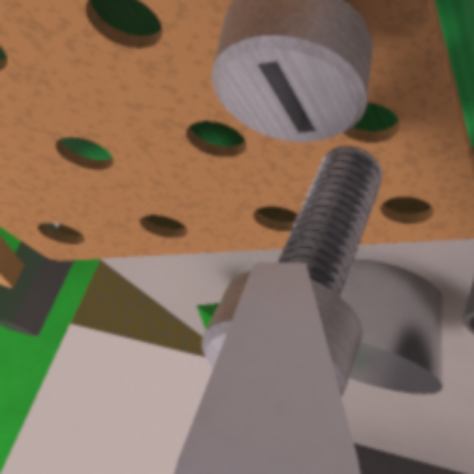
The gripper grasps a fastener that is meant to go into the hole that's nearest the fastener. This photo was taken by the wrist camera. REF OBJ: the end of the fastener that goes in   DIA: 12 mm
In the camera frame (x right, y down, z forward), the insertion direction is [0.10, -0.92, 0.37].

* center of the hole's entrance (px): (367, 123)
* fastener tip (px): (353, 169)
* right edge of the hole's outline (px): (399, 127)
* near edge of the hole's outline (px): (370, 102)
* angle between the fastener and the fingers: 23°
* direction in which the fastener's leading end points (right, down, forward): [0.26, -0.78, 0.57]
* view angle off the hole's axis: 53°
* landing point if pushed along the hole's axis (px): (360, 110)
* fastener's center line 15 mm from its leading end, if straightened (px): (344, 239)

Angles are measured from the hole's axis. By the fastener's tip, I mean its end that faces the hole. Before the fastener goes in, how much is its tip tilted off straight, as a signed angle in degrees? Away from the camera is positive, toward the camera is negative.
+13°

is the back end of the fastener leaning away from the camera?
no

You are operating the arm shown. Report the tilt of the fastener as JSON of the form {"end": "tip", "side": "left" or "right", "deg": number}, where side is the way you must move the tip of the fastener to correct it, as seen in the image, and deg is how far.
{"end": "tip", "side": "left", "deg": 10}

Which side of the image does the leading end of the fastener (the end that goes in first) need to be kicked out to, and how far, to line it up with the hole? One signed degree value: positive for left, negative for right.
10°

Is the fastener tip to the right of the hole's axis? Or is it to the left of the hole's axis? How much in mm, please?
1.7 mm left

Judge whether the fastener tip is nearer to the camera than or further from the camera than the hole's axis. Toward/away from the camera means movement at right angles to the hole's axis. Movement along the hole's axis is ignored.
nearer

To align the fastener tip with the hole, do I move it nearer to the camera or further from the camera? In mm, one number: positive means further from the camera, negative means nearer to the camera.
+3.8
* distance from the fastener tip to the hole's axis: 4.2 mm
